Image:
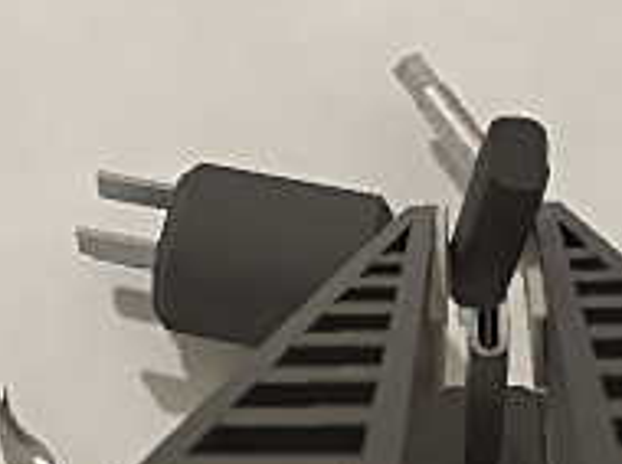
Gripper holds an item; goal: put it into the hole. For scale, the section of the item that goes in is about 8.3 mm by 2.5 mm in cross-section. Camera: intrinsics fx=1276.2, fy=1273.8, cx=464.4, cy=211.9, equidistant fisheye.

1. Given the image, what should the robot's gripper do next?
Swing the item's rear end 9° left and 2° to the far side, pivoting on its leading end. Shift the item 3 mm right. Then guide it straight in.

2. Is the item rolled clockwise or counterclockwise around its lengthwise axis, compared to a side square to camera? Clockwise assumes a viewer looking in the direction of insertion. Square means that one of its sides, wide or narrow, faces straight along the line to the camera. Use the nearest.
counterclockwise

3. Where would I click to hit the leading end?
(466, 301)

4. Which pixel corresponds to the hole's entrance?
(488, 322)

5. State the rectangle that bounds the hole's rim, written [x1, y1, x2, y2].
[477, 296, 499, 349]

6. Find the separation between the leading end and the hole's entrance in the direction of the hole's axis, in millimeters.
5

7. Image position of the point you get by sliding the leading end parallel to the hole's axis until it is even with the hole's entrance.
(465, 322)

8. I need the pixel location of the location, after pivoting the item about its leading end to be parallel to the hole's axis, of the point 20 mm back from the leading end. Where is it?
(469, 212)
